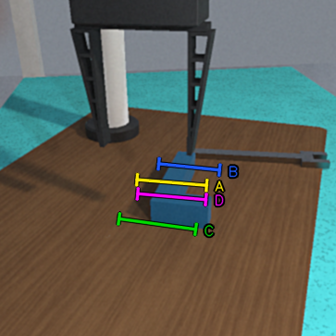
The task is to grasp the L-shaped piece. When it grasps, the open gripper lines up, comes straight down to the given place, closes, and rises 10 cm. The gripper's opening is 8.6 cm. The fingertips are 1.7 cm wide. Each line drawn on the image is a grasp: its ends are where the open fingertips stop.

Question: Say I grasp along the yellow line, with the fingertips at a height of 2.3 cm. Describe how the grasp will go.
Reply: It's held firmly, and lifts cleanly.
